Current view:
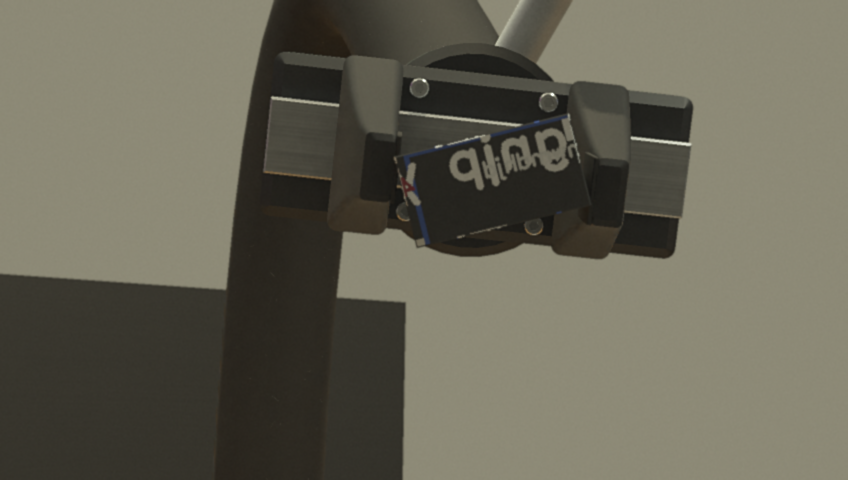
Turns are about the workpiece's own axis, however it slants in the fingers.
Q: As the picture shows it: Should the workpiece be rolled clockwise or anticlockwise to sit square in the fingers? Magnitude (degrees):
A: clockwise, 20 deg

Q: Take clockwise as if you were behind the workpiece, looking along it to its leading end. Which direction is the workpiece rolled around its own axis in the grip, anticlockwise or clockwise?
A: clockwise

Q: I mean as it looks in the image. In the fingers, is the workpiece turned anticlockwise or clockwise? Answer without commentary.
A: anticlockwise

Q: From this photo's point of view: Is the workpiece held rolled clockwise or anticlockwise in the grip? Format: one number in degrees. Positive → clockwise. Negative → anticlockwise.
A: -20

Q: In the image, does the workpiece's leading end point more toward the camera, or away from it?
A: toward
